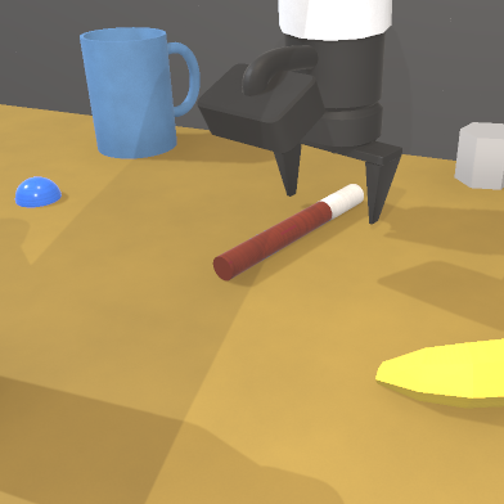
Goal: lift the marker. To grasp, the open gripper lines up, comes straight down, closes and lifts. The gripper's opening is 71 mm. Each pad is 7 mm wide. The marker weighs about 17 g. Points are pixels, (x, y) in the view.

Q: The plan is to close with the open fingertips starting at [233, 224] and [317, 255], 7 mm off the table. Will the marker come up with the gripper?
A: Yes
